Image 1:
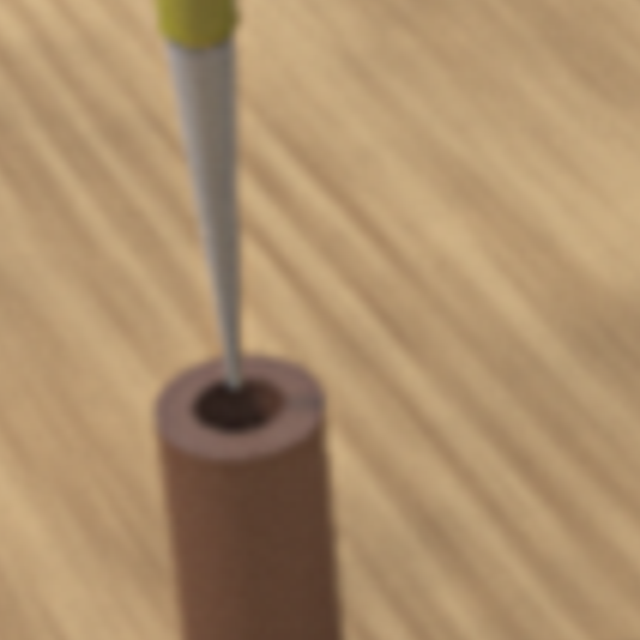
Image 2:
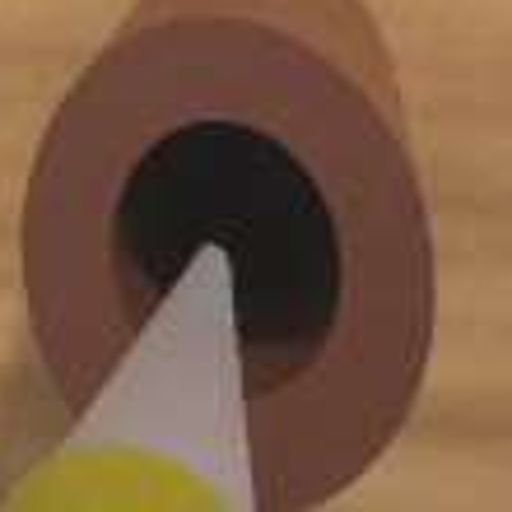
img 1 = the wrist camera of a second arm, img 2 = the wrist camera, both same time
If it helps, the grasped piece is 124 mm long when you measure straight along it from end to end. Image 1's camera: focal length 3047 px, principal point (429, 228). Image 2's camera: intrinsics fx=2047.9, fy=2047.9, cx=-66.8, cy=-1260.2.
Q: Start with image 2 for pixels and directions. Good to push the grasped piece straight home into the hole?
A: Yes. It's lined up and straight, so slide it straight in.
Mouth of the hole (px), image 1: (239, 404)
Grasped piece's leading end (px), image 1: (236, 383)
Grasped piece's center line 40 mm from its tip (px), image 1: (205, 81)
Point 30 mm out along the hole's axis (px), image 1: (216, 184)
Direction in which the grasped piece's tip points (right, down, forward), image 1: [0.05, 0.83, 0.55]
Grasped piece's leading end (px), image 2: (212, 265)
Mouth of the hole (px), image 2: (225, 256)
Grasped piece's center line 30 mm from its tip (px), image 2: (166, 458)
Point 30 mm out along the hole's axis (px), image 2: (188, 438)
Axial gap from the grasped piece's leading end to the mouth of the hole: 3 mm
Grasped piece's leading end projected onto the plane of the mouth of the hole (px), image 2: (215, 249)
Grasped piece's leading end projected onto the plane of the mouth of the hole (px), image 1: (238, 407)

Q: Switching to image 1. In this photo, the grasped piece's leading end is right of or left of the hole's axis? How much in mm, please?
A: 0 mm
